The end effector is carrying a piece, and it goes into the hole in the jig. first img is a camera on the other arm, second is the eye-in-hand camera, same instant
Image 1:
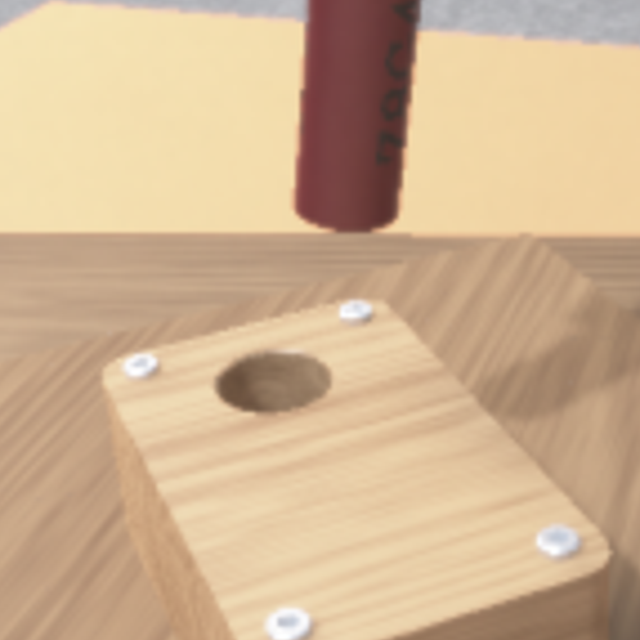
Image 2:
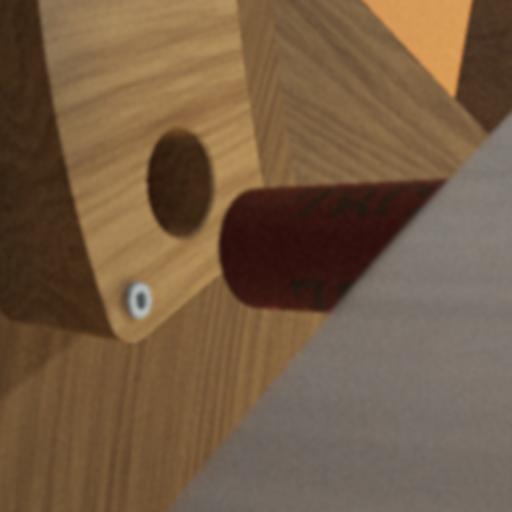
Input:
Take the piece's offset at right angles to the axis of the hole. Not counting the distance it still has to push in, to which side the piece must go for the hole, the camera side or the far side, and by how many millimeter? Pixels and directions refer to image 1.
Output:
To the camera side, 8 mm.
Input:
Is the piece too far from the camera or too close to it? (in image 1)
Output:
Too far from the camera, by 8 mm.
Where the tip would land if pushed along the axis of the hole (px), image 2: [132, 242]
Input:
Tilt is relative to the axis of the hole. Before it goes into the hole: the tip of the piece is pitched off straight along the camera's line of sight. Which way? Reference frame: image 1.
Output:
Away from the lens
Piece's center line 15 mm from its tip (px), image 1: [355, 107]
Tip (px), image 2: [256, 248]
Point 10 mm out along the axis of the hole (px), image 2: [236, 182]
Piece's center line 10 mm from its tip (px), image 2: [322, 248]
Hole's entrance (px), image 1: [274, 379]
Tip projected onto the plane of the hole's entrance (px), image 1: [355, 343]
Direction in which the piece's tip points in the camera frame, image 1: [-0.07, 0.87, 0.49]
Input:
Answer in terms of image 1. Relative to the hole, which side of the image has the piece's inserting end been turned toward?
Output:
Left
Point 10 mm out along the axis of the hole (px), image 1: [268, 315]
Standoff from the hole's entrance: 21 mm
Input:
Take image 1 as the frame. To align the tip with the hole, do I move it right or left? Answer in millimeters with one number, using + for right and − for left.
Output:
-12
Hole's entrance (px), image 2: [183, 182]
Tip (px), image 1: [346, 210]
